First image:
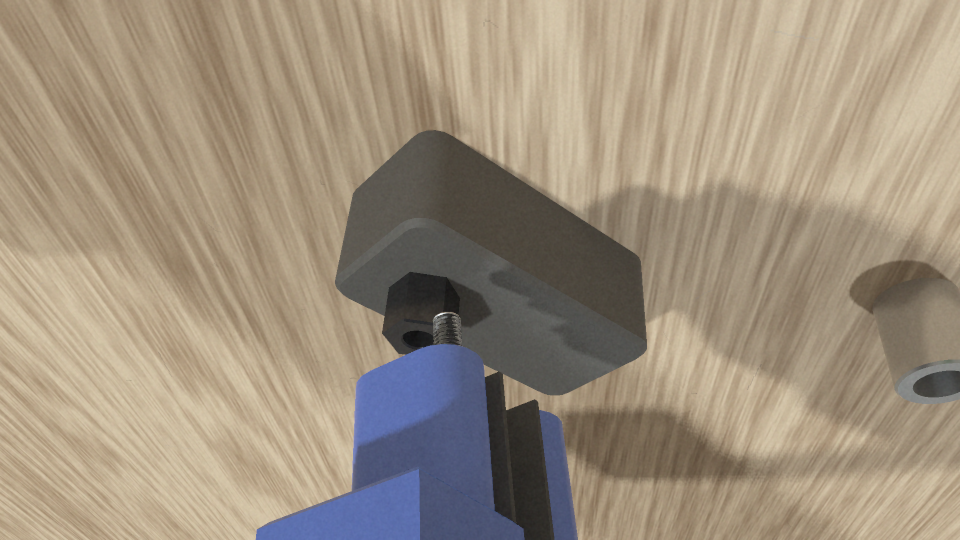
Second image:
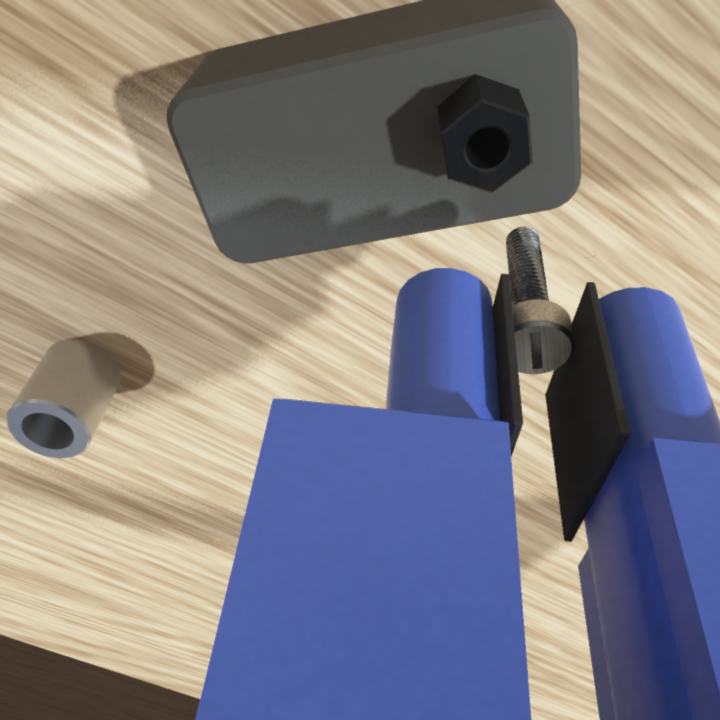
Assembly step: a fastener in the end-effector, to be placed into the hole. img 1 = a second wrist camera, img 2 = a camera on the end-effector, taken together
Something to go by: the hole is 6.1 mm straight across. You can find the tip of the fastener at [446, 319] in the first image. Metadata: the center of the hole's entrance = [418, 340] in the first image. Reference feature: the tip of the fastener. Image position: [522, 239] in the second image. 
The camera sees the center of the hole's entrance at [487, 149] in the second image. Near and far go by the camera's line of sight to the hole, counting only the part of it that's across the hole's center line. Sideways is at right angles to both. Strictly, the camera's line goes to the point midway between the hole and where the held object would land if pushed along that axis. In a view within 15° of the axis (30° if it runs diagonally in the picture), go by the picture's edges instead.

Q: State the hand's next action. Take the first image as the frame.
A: Tilt the fastener's tail end 7 degrees to the left and 3 degrees further from the camera, pivoting on its tip. Move the fastener 4.6 mm to the left and 13.0 mm further from the camera. Then slide it straight in.
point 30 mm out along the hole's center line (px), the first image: [400, 491]
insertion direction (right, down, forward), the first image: [0.06, -0.79, 0.61]
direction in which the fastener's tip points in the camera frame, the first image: [-0.06, -0.77, 0.64]
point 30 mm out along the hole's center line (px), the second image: [515, 258]
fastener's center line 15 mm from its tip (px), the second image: [530, 305]
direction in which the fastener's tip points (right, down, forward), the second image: [0.09, -0.71, 0.69]
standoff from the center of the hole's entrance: 3.3 mm
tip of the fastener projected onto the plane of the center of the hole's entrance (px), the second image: [519, 228]
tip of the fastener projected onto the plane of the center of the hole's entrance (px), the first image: [448, 304]
